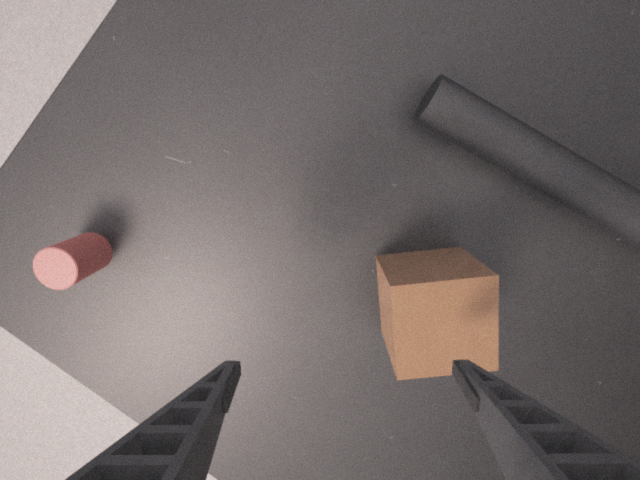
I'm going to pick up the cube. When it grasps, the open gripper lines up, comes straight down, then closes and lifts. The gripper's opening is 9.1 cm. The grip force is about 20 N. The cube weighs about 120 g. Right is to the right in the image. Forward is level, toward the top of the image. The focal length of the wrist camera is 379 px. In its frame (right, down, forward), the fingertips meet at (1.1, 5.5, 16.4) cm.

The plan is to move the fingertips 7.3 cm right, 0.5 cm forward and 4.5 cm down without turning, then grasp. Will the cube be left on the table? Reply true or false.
true

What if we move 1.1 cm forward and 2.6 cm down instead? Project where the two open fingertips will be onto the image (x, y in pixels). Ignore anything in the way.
(250, 316) and (435, 315)
